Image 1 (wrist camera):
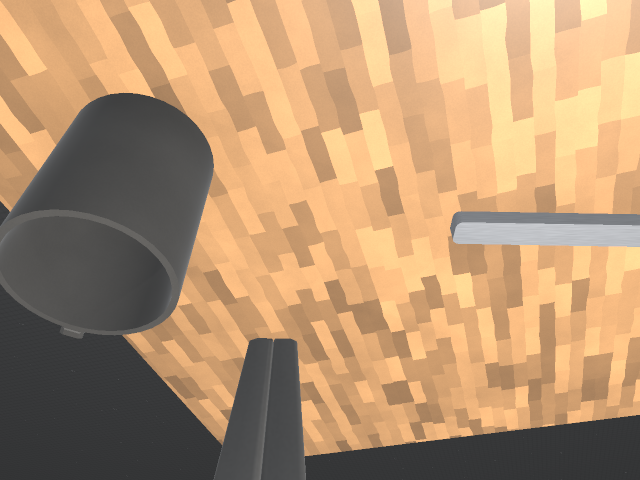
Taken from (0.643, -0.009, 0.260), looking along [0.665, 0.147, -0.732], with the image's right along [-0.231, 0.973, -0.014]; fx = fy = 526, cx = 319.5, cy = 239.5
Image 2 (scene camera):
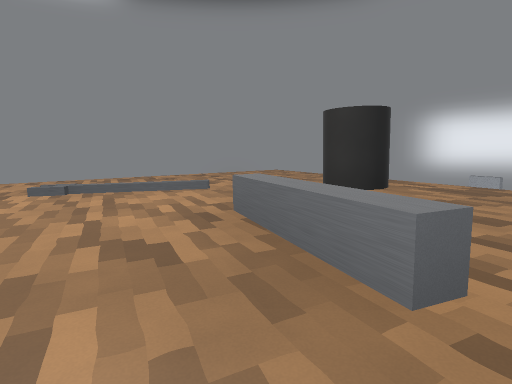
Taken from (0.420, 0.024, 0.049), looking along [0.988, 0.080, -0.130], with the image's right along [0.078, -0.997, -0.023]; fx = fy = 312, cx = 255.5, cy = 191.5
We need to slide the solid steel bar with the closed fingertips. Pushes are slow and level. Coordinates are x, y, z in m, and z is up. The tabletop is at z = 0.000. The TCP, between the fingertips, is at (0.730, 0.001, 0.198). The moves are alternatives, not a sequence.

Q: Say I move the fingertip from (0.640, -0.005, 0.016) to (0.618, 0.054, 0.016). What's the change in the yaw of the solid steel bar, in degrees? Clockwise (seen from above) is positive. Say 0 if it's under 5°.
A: -27

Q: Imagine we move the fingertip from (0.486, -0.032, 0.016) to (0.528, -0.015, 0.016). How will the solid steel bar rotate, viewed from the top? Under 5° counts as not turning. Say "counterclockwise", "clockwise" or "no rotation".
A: no rotation

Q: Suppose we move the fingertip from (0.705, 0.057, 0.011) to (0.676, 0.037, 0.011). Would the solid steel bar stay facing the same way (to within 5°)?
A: Yes

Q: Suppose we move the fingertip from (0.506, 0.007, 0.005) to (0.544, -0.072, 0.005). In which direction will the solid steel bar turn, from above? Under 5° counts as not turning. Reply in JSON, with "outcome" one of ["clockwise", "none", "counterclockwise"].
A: {"outcome": "counterclockwise"}

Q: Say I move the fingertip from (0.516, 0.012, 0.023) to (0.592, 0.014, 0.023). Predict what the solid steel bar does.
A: It slides, and turns counterclockwise by about 10° (seen from above).

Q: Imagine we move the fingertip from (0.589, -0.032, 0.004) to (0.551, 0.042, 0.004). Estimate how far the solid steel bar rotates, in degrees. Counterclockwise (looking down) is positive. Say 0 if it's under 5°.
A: -38

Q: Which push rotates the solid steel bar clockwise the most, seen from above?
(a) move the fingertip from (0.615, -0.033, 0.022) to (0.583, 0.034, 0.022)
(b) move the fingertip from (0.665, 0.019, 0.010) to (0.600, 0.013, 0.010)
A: (a)

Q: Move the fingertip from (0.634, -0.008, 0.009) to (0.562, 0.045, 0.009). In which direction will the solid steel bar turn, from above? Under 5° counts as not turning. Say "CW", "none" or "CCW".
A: CCW

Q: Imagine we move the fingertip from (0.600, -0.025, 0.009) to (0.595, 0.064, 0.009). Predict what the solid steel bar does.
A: It slides, and turns clockwise by about 30° (seen from above).

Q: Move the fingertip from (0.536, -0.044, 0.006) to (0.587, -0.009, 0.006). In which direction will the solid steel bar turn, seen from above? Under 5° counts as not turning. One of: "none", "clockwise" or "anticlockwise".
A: none
